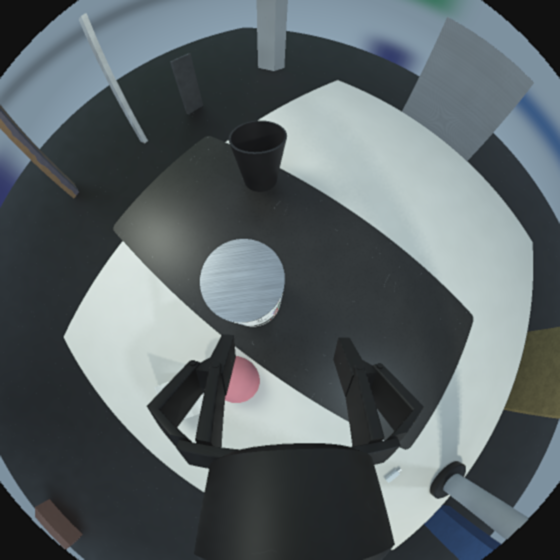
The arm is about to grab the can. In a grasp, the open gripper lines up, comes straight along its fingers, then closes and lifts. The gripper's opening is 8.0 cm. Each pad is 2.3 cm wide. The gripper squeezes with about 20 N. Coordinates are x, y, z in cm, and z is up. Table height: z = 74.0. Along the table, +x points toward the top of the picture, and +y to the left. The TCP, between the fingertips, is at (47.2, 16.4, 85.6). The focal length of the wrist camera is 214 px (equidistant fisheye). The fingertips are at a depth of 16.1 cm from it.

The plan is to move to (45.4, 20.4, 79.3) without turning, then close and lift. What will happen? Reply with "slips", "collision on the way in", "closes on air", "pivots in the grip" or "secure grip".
closes on air

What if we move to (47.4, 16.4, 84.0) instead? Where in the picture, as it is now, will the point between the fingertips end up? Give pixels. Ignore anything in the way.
(284, 345)

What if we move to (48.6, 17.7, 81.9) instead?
(269, 331)

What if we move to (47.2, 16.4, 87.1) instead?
(287, 350)

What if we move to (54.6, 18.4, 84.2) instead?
(261, 263)
